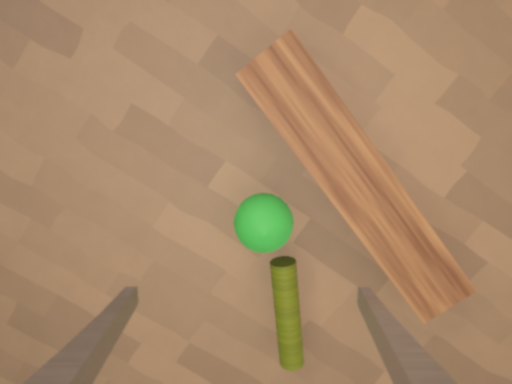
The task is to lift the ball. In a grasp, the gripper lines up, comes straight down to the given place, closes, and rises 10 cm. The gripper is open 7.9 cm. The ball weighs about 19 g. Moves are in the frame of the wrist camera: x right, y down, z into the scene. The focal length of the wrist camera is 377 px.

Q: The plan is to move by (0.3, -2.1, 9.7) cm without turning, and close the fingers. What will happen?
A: It slips out as the fingers close.

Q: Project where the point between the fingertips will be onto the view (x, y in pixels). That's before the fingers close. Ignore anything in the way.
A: (255, 217)

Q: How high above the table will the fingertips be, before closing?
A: 3.6 cm
